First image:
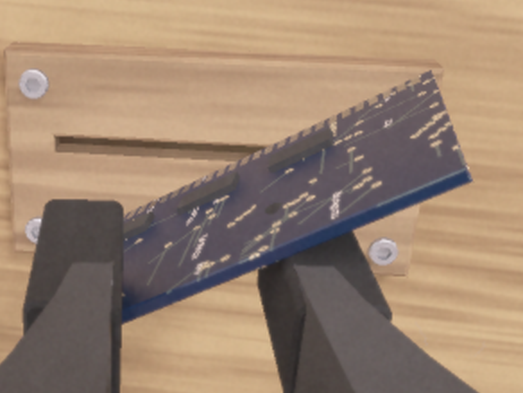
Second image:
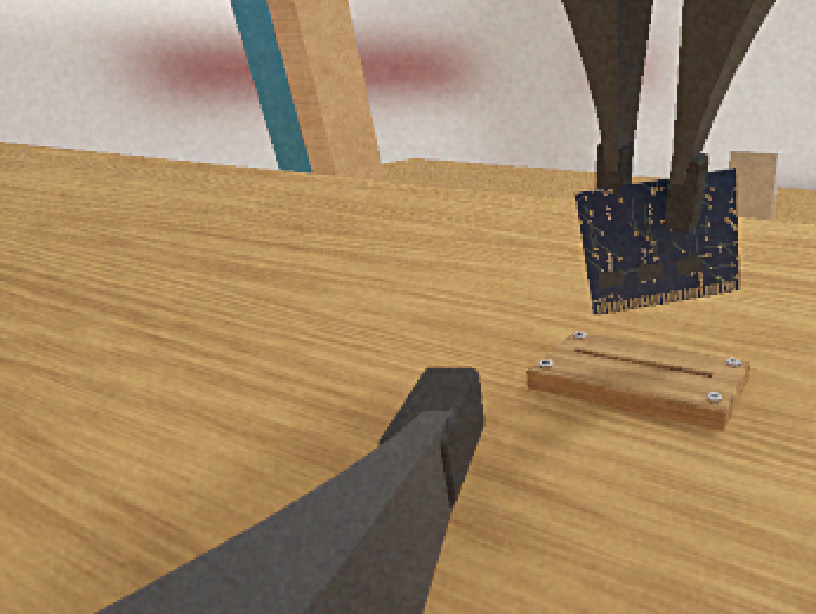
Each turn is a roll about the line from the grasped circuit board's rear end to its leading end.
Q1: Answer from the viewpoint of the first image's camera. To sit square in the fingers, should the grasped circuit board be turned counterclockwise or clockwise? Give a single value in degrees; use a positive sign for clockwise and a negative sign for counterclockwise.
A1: 32
